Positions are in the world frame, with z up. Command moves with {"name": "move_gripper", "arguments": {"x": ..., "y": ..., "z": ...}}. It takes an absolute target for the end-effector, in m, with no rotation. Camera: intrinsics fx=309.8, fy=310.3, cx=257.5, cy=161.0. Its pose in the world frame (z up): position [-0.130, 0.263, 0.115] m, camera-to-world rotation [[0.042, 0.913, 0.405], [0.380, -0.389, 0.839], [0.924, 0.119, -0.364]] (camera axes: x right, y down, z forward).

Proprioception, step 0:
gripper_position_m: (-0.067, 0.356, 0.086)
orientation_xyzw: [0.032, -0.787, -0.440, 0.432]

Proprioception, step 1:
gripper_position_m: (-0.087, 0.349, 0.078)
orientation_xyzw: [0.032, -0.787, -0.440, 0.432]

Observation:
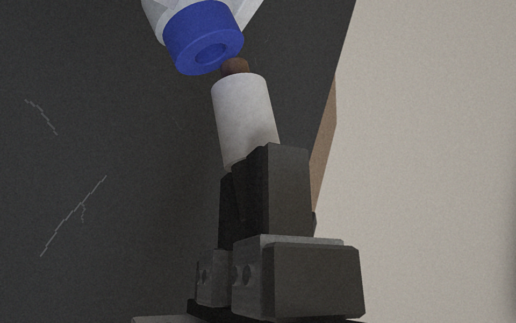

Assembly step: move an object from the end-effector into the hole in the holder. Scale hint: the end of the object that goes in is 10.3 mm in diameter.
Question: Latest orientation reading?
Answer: [0.032, -0.787, -0.440, 0.432]
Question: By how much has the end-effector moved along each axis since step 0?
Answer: (-0.020, -0.007, -0.008)
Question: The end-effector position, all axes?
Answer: (-0.087, 0.349, 0.078)
